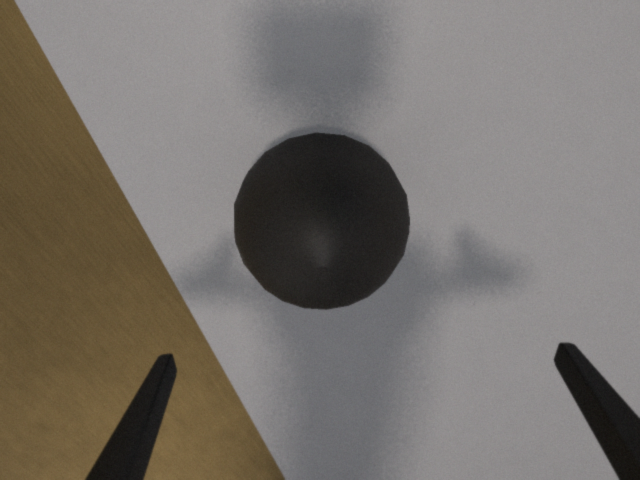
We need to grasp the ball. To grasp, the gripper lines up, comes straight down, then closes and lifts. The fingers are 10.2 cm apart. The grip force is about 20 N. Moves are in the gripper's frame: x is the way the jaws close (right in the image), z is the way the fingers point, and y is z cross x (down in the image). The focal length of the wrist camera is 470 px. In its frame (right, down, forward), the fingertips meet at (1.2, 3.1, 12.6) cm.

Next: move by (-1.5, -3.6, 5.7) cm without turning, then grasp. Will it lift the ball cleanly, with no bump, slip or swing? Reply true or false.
false

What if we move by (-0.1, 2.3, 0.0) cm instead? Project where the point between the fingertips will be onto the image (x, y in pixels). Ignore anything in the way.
(360, 413)

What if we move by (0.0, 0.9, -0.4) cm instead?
(365, 393)

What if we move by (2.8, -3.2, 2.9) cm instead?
(457, 199)

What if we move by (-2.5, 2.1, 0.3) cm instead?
(277, 400)
